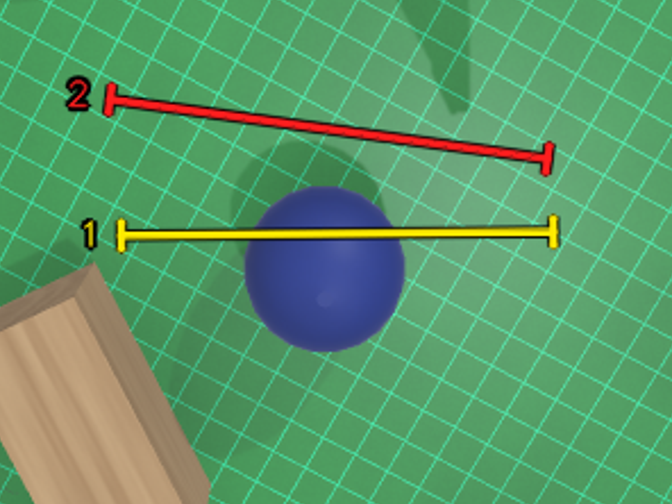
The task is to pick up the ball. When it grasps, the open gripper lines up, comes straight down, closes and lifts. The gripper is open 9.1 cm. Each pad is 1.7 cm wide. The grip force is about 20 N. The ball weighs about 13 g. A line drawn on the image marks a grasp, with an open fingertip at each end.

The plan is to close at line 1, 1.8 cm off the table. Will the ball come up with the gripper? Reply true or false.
true
